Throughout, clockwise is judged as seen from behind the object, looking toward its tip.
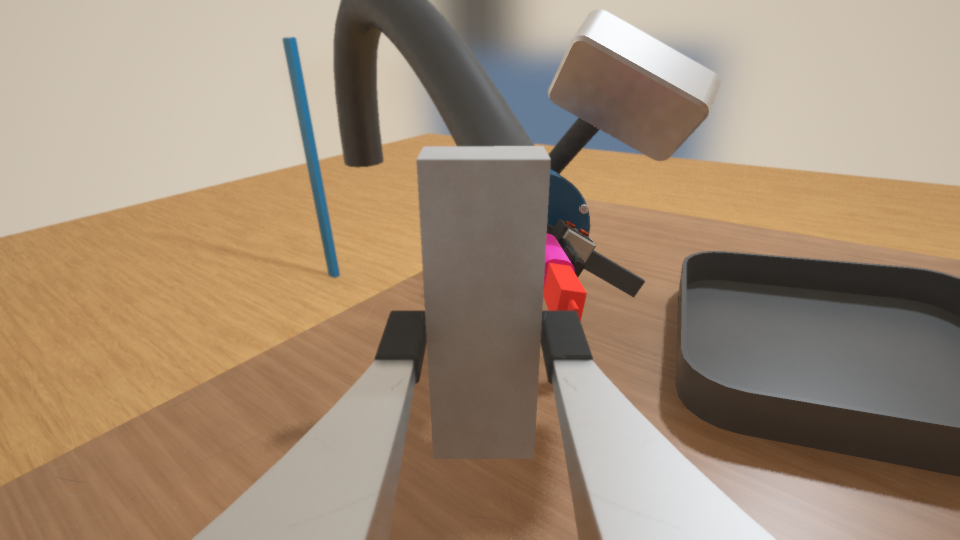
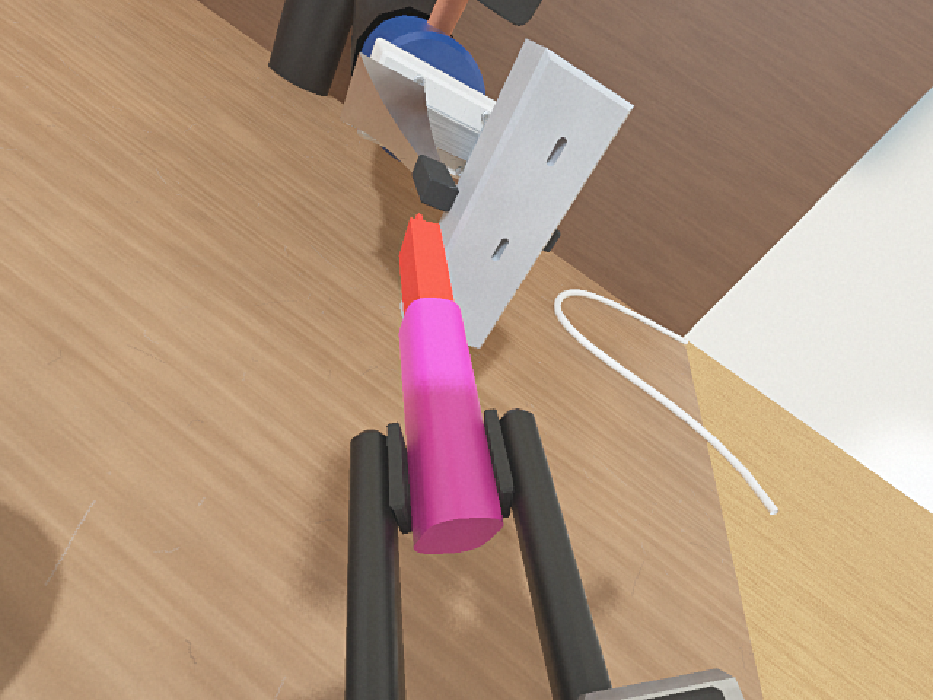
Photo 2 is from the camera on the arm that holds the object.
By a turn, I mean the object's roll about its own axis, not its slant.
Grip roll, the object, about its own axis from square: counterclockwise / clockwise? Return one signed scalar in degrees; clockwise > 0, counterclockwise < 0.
22
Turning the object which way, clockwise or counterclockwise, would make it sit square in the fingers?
counterclockwise
